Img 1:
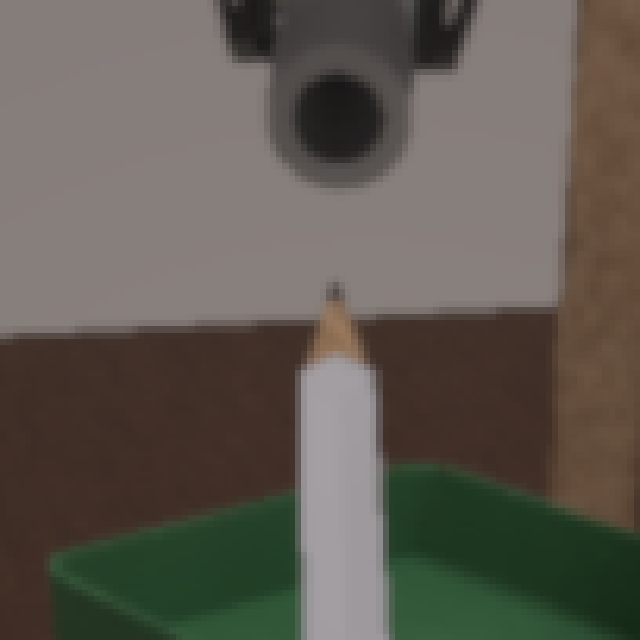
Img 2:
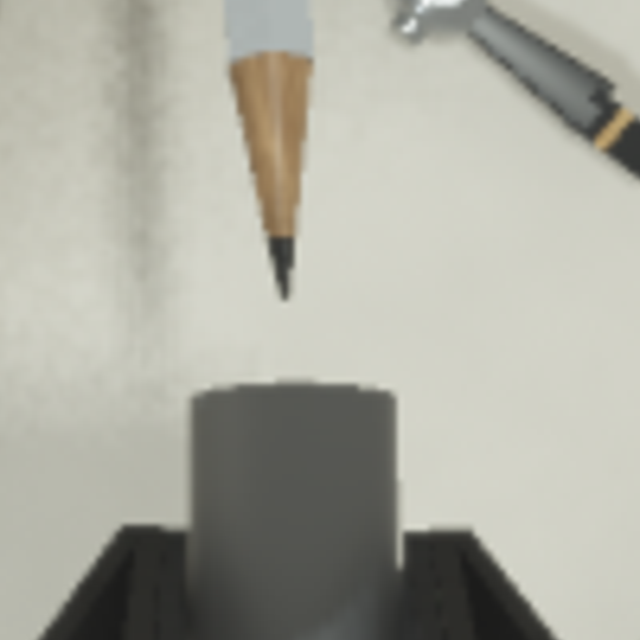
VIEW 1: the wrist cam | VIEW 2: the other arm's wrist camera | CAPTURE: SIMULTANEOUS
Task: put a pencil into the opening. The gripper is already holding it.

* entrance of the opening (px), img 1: (338, 119)
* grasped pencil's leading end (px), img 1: (334, 284)
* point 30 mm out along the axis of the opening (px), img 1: (327, 258)
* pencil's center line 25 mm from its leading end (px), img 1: (338, 418)
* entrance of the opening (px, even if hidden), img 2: (293, 400)
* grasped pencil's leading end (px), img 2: (284, 298)
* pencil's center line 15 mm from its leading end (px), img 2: (274, 124)
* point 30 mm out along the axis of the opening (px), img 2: (290, 15)
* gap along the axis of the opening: 11 mm
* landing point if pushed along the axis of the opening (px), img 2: (285, 426)
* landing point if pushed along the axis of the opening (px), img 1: (338, 236)
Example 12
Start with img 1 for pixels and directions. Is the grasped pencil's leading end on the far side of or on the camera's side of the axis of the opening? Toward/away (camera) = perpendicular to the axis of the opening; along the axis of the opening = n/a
far side
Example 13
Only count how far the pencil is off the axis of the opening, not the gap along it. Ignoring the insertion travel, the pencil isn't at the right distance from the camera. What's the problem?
It's too far from the camera.
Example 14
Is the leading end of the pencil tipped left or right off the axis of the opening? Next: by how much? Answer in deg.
3° left
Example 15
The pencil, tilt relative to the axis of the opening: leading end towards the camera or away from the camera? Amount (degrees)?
1° towards
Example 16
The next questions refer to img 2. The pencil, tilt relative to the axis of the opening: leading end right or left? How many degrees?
3° right
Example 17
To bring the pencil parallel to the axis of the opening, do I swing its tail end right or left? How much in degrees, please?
3° right
